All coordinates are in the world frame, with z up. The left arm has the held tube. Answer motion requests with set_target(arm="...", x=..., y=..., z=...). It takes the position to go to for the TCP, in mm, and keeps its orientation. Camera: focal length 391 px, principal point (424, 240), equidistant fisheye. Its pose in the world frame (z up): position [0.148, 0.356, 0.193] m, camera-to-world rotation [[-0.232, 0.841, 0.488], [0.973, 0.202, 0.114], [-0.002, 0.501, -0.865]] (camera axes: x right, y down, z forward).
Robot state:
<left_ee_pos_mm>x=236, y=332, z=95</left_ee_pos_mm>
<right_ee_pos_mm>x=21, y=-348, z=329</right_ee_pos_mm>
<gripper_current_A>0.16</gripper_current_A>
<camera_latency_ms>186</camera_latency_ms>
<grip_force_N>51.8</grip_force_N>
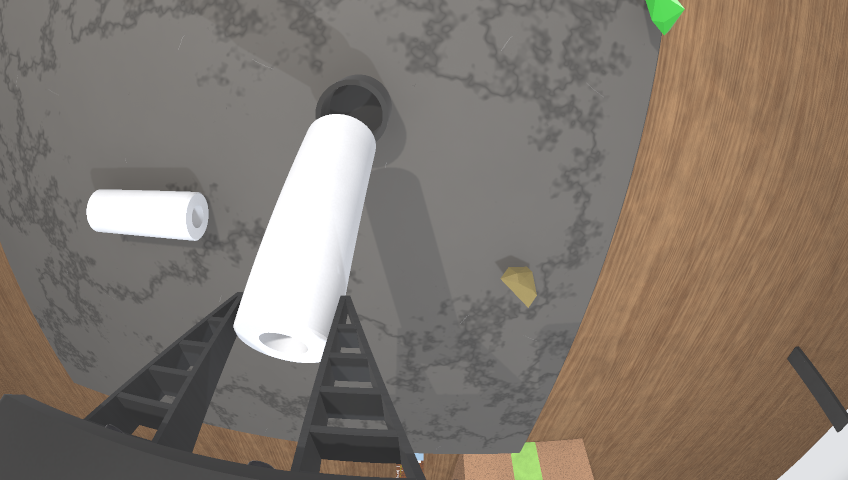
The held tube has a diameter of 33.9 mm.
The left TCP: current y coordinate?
332
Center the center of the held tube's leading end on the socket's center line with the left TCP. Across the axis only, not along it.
set_target(arm="left", x=229, y=331, z=95)
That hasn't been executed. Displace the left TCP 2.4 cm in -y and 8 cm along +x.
set_target(arm="left", x=316, y=308, z=95)
